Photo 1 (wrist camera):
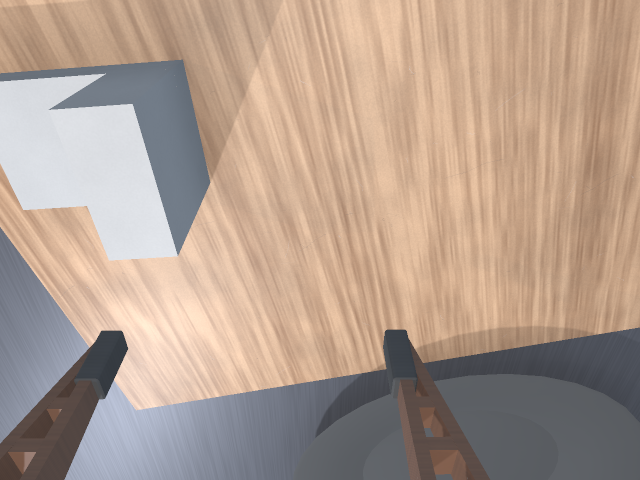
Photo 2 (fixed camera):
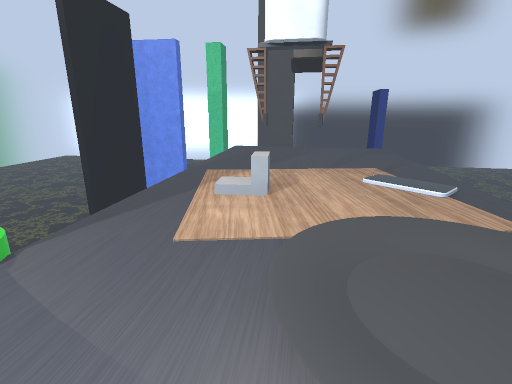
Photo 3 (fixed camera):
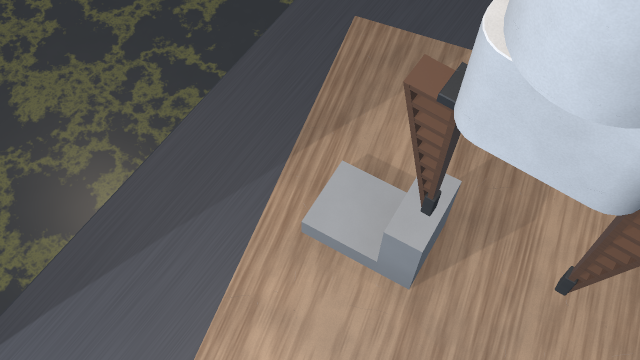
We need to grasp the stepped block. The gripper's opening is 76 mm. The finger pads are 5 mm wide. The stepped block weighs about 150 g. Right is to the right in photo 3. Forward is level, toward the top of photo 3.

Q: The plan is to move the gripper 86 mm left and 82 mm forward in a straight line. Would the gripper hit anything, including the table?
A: No.
